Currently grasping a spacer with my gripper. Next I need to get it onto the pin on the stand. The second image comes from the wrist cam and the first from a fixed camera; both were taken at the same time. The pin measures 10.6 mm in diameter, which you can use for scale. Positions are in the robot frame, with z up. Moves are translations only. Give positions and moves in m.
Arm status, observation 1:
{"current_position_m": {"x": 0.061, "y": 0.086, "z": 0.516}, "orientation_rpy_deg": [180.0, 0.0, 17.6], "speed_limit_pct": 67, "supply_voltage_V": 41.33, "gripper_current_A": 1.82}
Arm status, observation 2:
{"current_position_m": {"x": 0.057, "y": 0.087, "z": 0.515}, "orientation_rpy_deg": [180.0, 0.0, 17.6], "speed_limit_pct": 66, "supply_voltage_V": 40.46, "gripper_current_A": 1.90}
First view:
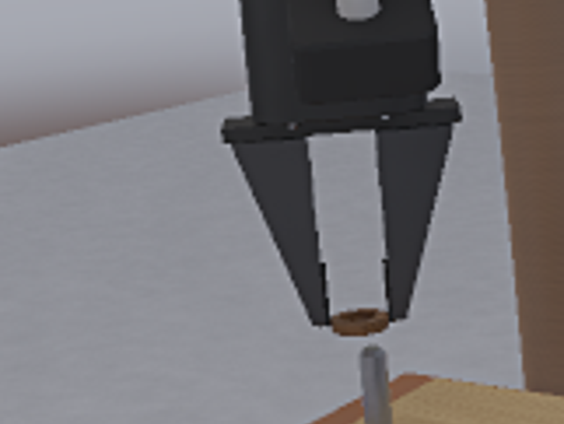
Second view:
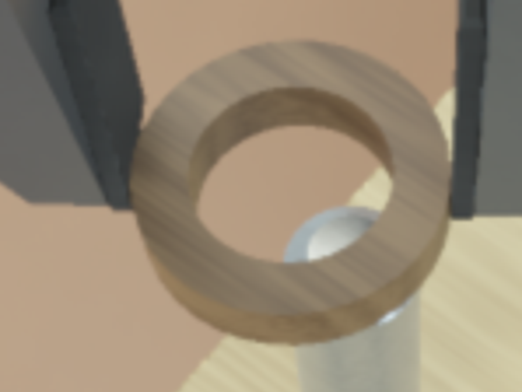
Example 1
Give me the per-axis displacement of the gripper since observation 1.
{"x": -0.004, "y": 0.001, "z": -0.001}
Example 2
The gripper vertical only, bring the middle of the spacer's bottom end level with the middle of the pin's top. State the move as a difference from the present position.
{"x": 0.000, "y": 0.000, "z": -0.008}
